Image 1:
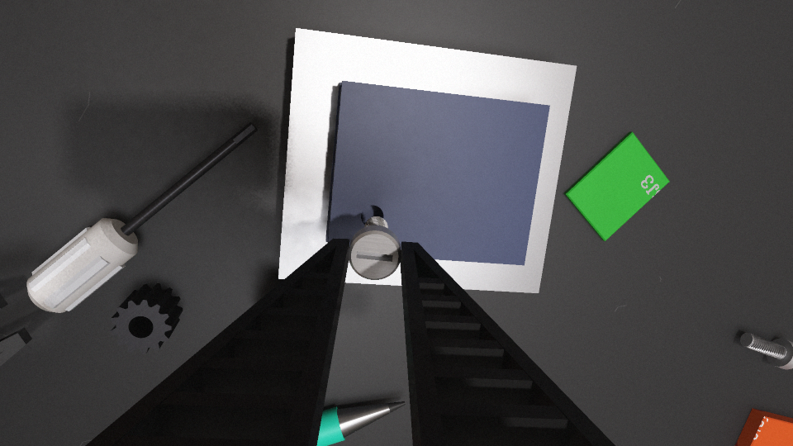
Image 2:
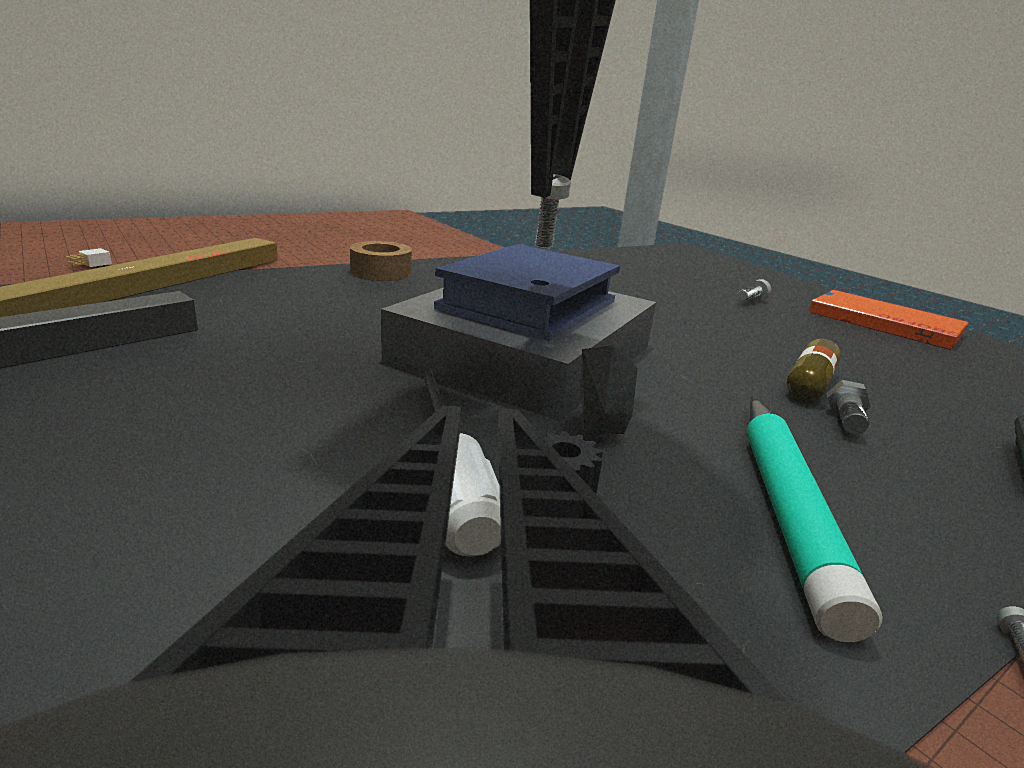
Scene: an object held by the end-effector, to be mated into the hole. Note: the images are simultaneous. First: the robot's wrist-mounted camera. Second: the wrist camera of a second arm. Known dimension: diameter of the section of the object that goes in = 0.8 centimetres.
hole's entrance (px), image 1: [372, 216]
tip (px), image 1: [376, 227]
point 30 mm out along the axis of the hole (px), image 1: [383, 235]
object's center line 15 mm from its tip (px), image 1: [375, 241]
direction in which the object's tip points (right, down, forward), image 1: [-0.02, -0.29, 0.96]
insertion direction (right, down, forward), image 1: [-0.16, -0.21, 0.97]
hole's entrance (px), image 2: [539, 282]
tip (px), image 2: [543, 245]
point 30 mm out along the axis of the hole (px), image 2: [547, 214]
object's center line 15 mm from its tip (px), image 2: [548, 211]
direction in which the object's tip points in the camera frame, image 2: [-0.09, 0.82, 0.56]
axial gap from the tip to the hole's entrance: 16.8 mm
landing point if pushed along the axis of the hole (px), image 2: [539, 283]
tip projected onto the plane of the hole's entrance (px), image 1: [370, 217]
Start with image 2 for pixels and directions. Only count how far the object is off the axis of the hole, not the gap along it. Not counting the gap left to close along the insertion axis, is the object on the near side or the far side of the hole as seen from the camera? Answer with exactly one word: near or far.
near
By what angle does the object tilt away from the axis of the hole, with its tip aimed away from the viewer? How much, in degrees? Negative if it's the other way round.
8.8
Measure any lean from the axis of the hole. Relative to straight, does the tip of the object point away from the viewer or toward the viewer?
away
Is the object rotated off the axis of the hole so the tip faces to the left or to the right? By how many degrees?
1.4 degrees left
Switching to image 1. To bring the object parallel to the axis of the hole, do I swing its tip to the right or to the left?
left
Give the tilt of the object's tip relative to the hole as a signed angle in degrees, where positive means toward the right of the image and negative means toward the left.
+7.7°
